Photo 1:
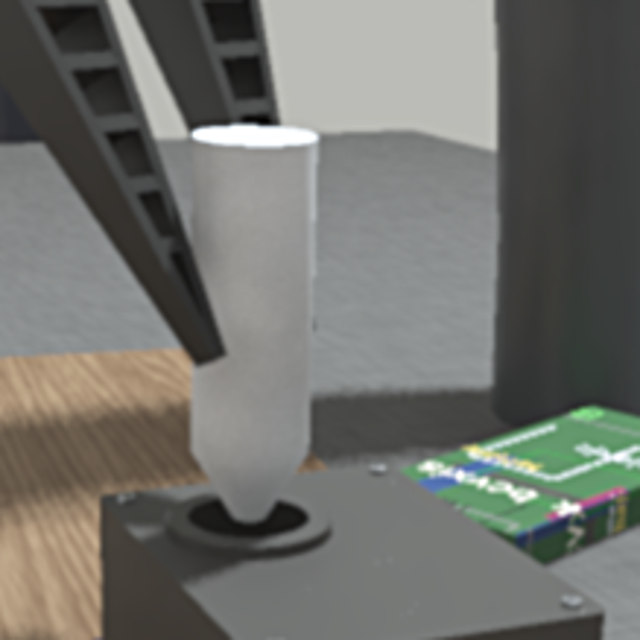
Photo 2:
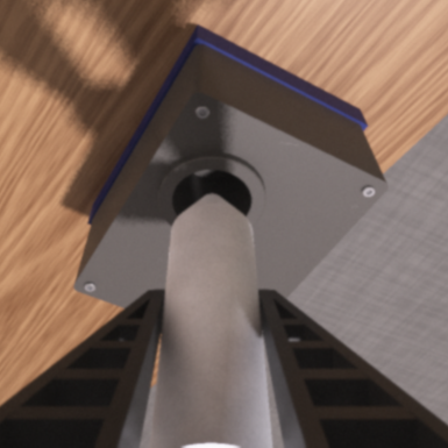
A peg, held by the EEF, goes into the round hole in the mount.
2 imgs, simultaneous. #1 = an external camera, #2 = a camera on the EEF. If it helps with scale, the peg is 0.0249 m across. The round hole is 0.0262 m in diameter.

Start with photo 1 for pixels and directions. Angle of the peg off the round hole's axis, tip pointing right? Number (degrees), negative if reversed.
0
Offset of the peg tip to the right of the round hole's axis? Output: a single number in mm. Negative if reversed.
0.1
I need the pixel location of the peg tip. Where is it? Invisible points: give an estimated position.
[249, 515]
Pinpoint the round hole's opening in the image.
[248, 516]
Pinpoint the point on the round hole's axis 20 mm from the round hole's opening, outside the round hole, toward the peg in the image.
[250, 427]
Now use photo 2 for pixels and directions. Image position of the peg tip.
[212, 202]
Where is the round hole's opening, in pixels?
[211, 201]
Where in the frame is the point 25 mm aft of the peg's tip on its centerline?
[211, 260]
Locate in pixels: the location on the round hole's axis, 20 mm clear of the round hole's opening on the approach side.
[211, 246]
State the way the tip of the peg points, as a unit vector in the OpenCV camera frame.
[0.00, -0.49, 0.87]
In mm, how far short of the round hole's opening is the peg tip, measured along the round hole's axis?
0.2 mm
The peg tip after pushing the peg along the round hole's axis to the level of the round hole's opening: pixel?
[212, 202]
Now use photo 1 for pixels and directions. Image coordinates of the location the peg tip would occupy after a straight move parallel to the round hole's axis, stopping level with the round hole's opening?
[249, 516]
